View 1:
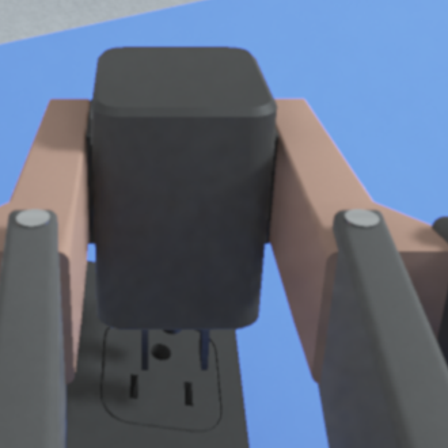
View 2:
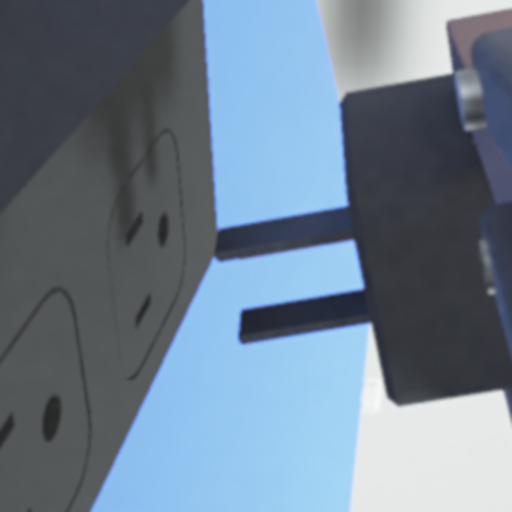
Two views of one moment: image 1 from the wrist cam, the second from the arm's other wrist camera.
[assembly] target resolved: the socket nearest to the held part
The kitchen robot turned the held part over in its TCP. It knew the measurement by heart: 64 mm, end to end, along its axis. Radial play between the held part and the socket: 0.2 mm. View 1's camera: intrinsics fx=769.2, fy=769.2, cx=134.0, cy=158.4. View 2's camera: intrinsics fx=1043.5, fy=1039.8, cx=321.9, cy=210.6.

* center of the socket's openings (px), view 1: [161, 371]
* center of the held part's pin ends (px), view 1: [172, 346]
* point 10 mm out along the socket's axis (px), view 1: [170, 343]
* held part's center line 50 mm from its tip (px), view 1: [178, 142]
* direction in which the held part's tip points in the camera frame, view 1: [0.00, 0.90, 0.44]
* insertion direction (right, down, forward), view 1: [-0.18, 0.80, 0.58]
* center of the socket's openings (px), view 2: [150, 250]
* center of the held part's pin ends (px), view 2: [230, 266]
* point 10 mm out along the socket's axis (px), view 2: [222, 256]
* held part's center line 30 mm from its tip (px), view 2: [454, 228]
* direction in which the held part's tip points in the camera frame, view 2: [-0.98, 0.17, 0.08]
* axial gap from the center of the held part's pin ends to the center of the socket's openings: 11.7 mm
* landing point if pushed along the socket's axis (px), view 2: [146, 259]
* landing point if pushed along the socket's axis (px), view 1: [162, 379]
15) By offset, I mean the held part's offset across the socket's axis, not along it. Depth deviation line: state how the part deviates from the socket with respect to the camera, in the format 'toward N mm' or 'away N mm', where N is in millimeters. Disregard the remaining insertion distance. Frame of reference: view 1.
toward 1.9 mm
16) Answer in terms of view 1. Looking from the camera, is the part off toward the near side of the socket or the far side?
Near side
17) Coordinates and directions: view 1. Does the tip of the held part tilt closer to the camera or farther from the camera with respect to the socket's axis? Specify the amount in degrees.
closer, 7°
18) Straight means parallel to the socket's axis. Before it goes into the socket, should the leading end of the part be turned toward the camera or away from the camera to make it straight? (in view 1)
away
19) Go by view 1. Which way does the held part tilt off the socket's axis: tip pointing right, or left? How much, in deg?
right, 13°
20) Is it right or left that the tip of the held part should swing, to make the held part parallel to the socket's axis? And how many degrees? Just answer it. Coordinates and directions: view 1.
left, 13°
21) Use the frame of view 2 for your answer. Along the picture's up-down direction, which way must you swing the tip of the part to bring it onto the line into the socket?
Upward
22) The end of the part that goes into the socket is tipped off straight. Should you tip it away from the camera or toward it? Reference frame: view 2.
away
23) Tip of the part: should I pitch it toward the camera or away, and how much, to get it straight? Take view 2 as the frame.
Away, 3°
